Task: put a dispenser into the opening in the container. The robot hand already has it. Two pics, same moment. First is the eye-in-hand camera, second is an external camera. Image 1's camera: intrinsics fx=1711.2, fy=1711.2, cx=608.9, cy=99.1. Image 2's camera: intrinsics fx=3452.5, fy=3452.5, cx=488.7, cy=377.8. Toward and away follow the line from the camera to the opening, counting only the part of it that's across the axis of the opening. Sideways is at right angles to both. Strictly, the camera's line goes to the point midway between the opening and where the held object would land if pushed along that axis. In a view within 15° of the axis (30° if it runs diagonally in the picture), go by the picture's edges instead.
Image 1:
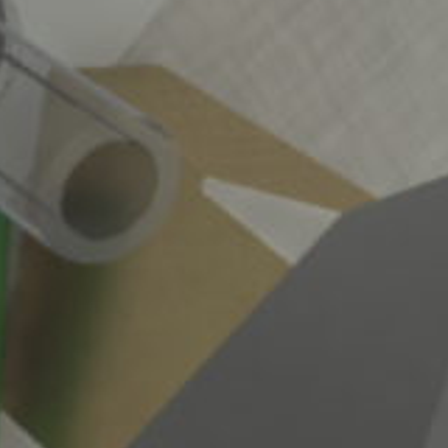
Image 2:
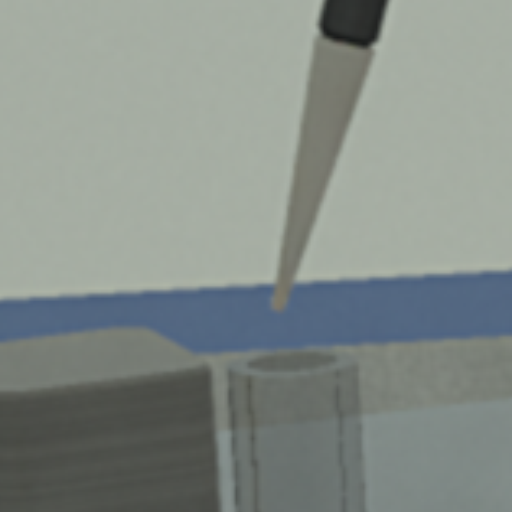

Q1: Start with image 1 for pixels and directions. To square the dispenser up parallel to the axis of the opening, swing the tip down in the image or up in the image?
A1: Up
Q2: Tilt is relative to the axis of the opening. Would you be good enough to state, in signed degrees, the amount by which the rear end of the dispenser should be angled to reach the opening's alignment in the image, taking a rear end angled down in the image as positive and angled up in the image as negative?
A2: +2°
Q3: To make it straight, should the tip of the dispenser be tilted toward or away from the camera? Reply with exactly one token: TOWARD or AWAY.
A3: TOWARD
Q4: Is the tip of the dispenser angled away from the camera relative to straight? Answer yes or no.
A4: yes
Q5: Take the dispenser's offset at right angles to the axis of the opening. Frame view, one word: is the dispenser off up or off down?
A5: up
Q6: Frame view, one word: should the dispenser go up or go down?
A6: down
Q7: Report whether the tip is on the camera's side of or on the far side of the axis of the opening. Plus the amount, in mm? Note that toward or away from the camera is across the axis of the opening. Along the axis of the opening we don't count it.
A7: Far side, 2.6 mm
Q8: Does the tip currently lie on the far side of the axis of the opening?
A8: Yes
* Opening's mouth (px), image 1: (110, 190)
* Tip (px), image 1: (207, 185)
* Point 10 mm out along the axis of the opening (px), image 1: (172, 234)
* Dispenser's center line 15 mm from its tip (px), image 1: (279, 222)
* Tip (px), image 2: (277, 309)
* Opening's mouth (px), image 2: (292, 362)
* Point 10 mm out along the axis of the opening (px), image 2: (286, 273)
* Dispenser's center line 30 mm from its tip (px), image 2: (345, 43)
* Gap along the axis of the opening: 7.2 mm
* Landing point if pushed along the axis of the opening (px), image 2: (281, 373)
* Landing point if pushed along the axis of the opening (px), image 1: (163, 155)
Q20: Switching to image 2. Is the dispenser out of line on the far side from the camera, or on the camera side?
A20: On the camera side, 5.8 mm.
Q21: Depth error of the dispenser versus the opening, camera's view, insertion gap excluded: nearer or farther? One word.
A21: nearer
